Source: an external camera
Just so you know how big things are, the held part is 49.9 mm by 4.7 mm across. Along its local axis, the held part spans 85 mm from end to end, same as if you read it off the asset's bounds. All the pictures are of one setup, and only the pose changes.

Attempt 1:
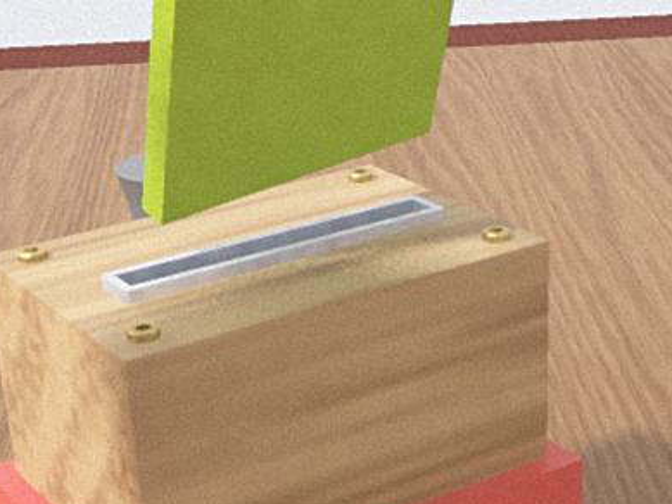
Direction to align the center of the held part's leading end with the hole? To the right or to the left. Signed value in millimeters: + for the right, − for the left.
-2.6

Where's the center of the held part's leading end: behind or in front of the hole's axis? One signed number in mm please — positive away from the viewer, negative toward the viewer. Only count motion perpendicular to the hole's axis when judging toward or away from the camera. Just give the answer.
7.7
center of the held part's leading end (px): (293, 169)
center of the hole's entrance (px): (280, 239)
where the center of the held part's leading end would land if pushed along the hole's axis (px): (296, 221)
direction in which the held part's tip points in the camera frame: [-0.15, 0.73, 0.67]

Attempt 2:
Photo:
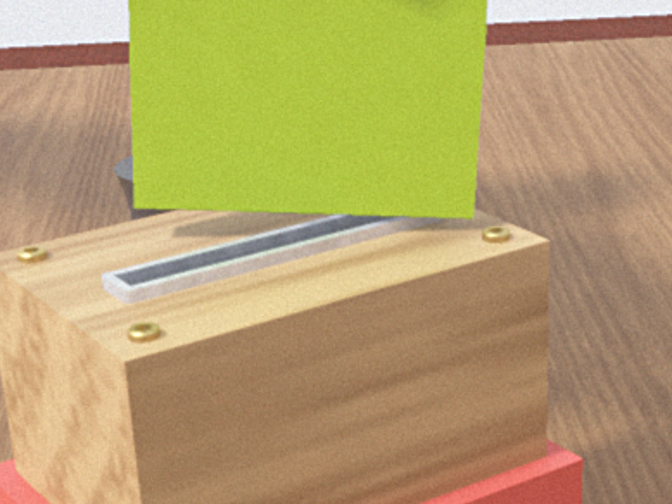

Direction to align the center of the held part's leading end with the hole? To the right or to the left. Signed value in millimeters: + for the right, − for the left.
-3.9

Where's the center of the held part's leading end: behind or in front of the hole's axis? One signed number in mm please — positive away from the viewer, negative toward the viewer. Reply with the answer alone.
7.1
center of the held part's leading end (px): (305, 209)
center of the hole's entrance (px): (280, 239)
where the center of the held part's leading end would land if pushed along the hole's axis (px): (305, 221)
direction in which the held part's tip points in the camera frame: [-0.04, 0.90, 0.44]

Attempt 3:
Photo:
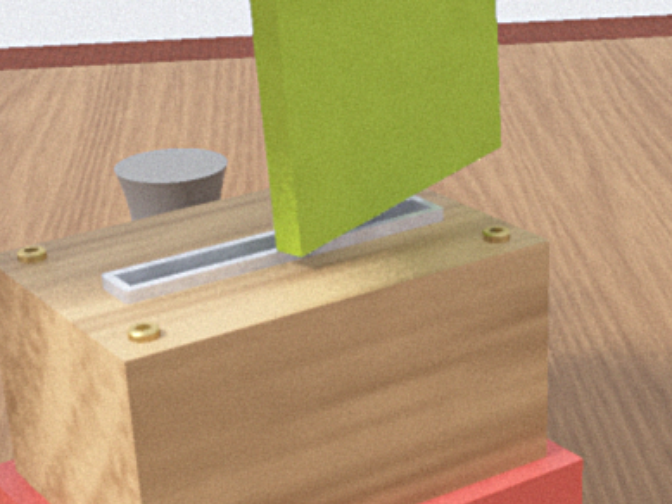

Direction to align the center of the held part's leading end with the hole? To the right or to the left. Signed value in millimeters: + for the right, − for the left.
-17.5

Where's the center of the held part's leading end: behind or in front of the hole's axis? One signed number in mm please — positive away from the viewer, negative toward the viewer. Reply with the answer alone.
11.6
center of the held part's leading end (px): (396, 196)
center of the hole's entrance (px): (280, 239)
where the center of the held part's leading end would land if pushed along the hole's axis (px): (396, 208)
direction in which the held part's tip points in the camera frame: [0.07, 0.87, 0.49]

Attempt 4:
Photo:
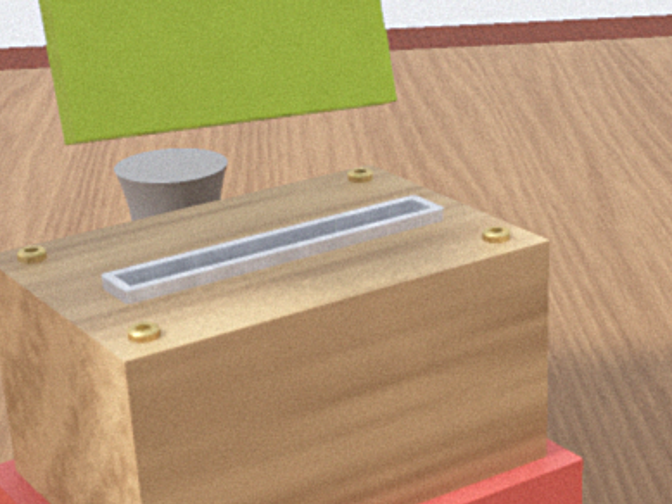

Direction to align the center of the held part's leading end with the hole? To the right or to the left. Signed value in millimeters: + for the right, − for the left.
4.7

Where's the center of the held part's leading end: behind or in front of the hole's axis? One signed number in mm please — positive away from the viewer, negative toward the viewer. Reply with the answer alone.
2.5
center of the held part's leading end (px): (238, 122)
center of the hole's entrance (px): (280, 239)
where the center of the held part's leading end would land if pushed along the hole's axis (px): (247, 236)
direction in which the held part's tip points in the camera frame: [0.16, 0.98, 0.13]

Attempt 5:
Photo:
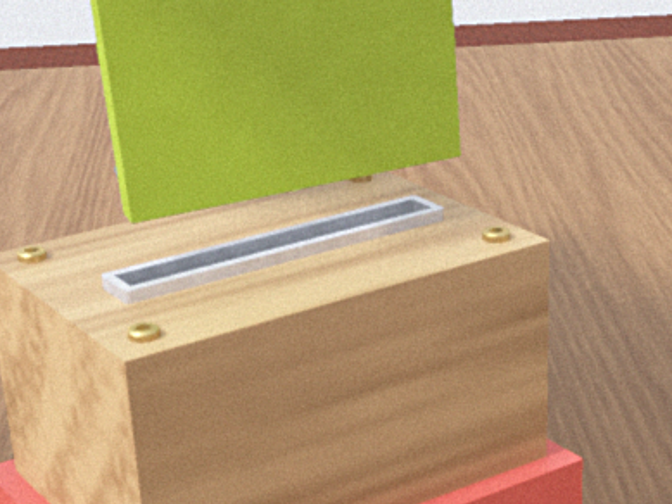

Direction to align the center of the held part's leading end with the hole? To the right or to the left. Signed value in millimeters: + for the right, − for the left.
-2.9

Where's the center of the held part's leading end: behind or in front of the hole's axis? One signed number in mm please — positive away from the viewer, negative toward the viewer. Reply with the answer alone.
1.6
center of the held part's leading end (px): (296, 184)
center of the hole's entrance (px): (280, 239)
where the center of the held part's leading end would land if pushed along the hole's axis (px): (299, 234)
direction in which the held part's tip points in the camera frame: [0.07, 0.88, 0.47]
